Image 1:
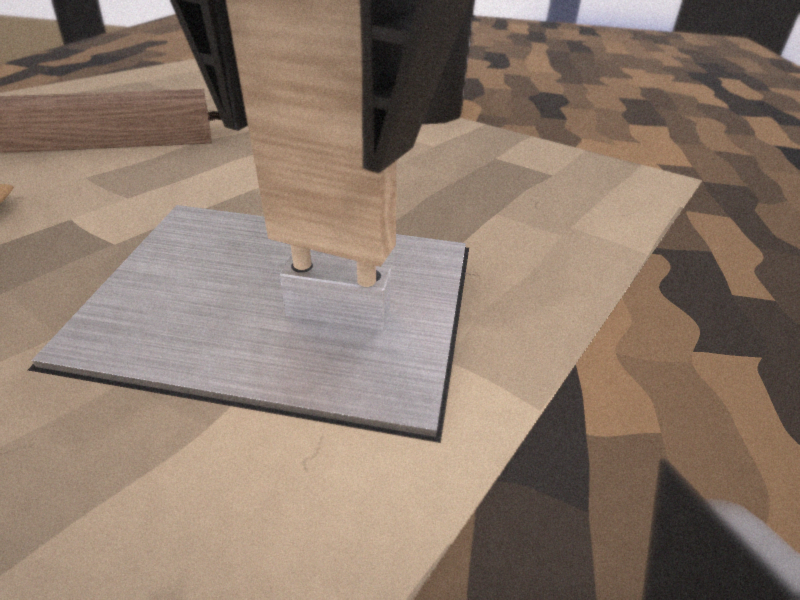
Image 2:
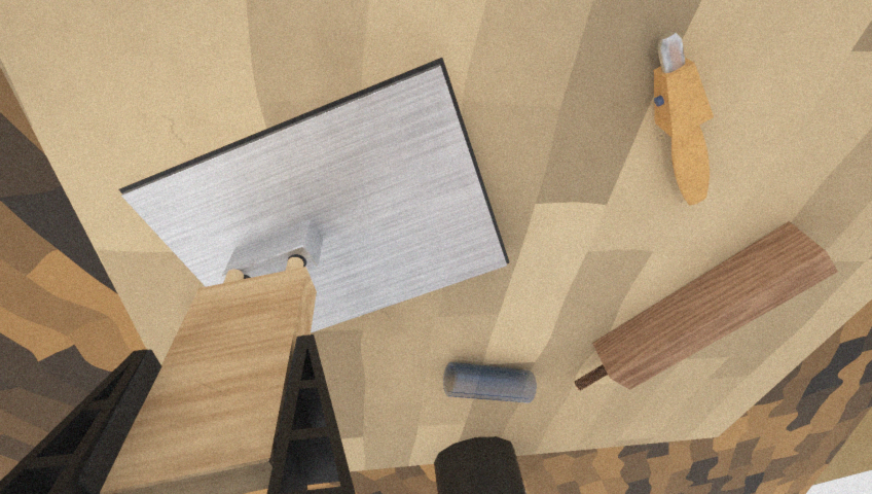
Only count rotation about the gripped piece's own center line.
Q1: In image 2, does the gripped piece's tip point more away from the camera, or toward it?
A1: Away
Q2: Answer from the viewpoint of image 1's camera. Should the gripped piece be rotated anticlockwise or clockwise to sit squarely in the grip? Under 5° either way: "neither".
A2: Clockwise
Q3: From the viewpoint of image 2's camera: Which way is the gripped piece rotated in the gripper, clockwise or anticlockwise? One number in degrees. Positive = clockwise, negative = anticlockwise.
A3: -8
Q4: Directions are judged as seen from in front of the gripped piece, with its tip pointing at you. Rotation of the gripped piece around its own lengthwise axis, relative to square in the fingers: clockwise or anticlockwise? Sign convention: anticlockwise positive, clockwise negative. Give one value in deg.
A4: -8
